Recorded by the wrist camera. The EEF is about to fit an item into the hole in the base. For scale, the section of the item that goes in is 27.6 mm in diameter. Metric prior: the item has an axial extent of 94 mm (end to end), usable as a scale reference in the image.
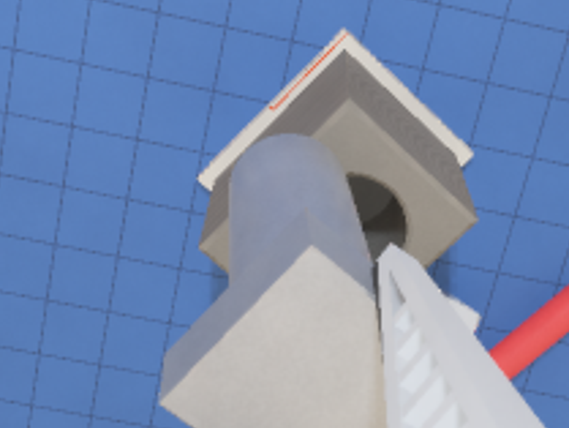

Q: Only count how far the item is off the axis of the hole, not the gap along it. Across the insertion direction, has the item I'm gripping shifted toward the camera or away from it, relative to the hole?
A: It has shifted toward the camera.

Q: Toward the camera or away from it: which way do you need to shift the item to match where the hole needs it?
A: Away

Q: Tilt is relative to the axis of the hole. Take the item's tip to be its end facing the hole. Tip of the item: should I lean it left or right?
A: Right.

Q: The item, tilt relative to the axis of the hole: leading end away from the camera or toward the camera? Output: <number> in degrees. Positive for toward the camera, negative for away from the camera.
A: -1

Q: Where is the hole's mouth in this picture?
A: (348, 232)

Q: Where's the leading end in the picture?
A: (288, 190)

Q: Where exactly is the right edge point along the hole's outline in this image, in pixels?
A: (407, 232)

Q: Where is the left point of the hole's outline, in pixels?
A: (289, 232)

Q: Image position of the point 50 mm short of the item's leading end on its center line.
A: (301, 277)

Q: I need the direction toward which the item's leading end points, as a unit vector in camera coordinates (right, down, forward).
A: [-0.09, -0.34, 0.94]

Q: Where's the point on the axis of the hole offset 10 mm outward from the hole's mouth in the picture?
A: (349, 249)

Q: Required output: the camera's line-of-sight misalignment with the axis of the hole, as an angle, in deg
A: 23°

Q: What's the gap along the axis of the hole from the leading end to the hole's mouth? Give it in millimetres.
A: 2.6 mm

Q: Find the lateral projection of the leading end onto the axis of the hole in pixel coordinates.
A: (348, 236)

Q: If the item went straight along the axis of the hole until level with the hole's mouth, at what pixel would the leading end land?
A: (288, 186)
